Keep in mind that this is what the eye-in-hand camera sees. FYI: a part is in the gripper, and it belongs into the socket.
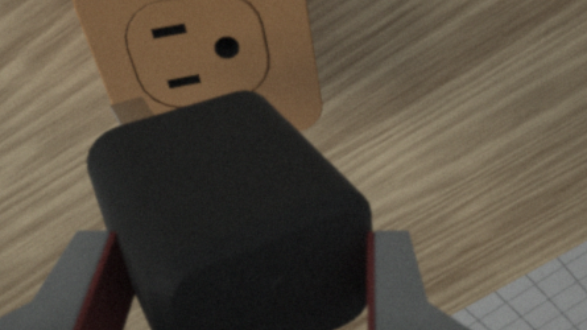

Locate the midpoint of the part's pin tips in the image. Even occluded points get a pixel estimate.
(158, 122)

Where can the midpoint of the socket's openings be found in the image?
(200, 52)

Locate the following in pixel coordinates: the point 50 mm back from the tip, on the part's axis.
(254, 261)

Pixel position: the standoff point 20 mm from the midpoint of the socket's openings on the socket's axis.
(203, 101)

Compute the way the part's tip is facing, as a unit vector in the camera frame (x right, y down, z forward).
[-0.52, -0.47, 0.72]

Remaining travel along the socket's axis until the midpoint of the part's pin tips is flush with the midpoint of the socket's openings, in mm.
14.3 mm

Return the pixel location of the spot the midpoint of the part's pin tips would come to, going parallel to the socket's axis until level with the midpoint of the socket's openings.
(158, 87)

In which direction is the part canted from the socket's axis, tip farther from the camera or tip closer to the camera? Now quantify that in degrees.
Farther, 7°

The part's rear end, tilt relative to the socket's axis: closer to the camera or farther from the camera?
Closer

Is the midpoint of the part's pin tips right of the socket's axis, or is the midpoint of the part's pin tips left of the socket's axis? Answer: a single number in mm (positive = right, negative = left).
-9.0

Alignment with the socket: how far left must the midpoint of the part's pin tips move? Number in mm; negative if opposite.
-9.0

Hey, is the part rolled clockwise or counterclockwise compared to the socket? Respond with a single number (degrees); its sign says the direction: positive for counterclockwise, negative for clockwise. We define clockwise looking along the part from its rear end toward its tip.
-4

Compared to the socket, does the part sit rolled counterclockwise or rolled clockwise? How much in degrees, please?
Clockwise, 4°

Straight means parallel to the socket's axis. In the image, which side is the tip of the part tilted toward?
Left

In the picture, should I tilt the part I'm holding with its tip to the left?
No

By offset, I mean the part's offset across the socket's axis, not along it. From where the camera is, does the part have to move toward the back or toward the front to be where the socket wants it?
front

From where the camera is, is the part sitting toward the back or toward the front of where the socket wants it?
back

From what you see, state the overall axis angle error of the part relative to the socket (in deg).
19°
